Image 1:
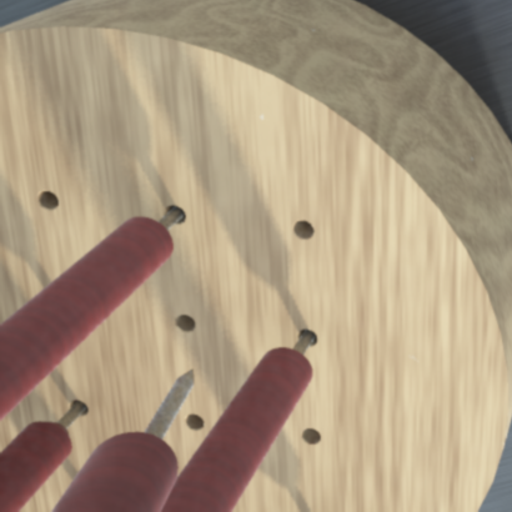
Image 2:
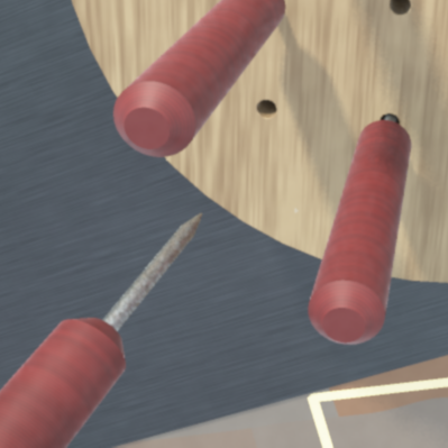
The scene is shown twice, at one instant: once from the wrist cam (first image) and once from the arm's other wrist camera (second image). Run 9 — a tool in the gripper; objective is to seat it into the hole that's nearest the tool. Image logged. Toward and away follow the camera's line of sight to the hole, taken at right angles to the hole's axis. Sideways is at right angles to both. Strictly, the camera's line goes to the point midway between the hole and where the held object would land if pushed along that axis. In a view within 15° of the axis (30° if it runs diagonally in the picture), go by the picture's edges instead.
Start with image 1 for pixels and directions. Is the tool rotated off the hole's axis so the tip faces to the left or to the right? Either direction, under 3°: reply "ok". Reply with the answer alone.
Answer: left

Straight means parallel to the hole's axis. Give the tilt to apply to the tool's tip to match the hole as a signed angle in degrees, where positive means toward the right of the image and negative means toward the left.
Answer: +5°

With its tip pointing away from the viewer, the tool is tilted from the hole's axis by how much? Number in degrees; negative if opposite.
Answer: 20

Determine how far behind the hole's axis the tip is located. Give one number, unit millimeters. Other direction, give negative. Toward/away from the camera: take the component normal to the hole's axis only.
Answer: 0.1
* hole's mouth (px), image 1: (303, 229)
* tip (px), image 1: (192, 370)
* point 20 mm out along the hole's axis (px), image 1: (241, 305)
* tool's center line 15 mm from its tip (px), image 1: (151, 438)
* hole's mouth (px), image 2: (266, 109)
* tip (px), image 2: (201, 213)
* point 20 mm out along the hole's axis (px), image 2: (232, 167)
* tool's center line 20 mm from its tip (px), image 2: (98, 339)
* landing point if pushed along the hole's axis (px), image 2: (265, 107)
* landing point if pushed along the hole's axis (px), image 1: (304, 231)
